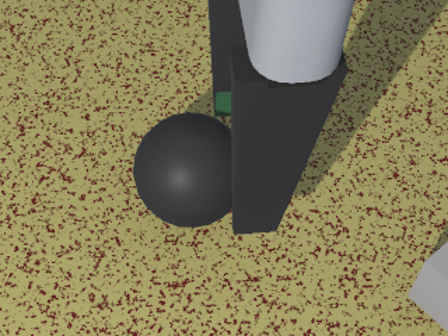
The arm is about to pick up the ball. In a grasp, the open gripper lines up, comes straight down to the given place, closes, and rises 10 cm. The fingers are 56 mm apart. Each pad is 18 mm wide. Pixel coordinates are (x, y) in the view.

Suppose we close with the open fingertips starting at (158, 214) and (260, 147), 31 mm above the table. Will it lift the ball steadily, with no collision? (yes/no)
yes
